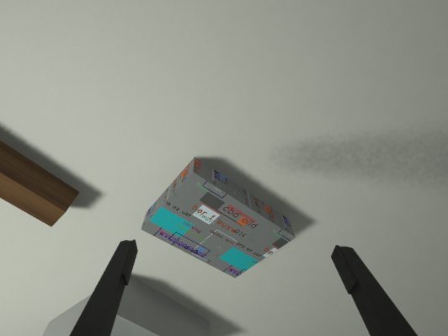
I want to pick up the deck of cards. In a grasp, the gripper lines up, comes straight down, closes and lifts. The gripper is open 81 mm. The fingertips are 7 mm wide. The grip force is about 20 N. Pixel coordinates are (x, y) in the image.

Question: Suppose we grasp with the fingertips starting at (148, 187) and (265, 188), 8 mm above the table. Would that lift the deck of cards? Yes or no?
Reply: No
